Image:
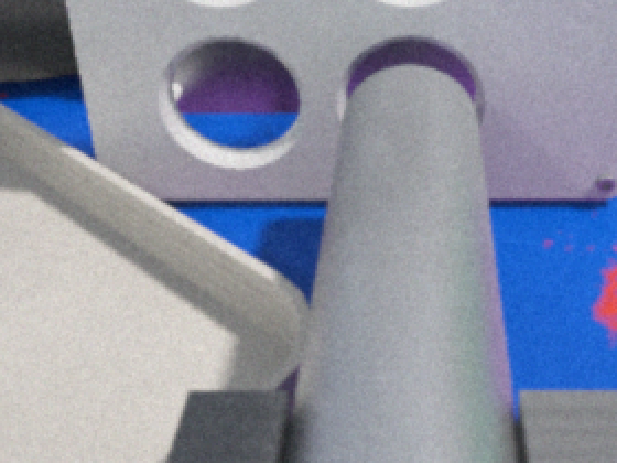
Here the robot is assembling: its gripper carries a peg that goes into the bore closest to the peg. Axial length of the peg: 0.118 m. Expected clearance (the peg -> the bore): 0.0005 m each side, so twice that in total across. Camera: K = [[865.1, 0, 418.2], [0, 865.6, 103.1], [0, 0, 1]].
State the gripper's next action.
It's lined up and straight, so guide it straight in.
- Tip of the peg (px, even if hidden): (409, 122)
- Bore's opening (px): (411, 104)
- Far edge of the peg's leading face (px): (409, 172)
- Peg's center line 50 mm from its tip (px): (407, 250)
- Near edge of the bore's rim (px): (411, 43)
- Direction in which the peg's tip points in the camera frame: [0.00, -0.45, 0.89]
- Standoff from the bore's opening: 10.0 mm
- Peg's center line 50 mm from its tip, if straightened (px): (408, 250)
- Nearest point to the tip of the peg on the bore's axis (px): (411, 123)
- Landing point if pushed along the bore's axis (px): (410, 103)
